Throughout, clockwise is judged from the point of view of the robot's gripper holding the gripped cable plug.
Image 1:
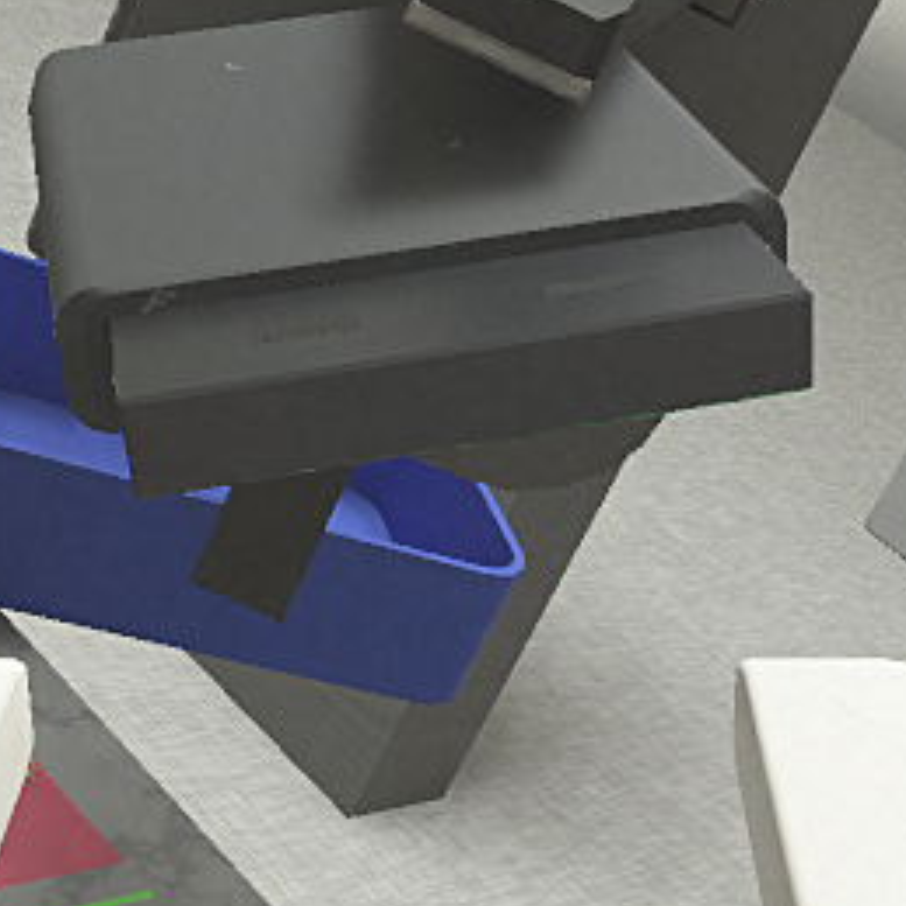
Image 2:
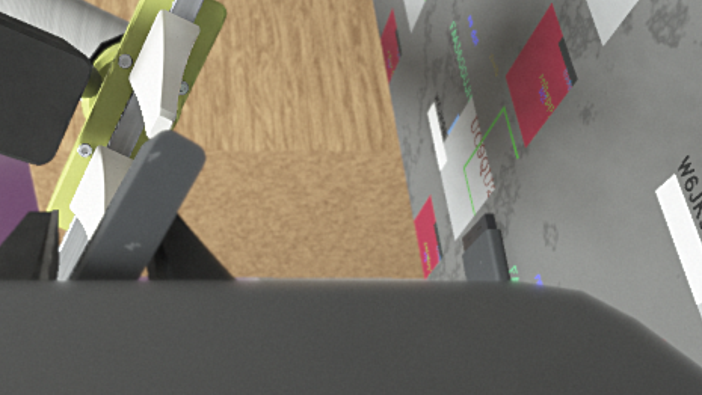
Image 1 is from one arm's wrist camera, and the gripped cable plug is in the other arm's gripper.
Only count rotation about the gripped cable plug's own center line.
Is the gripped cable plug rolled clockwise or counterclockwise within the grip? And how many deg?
Clockwise, 29.3 degrees
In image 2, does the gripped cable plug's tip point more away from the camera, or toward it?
Away
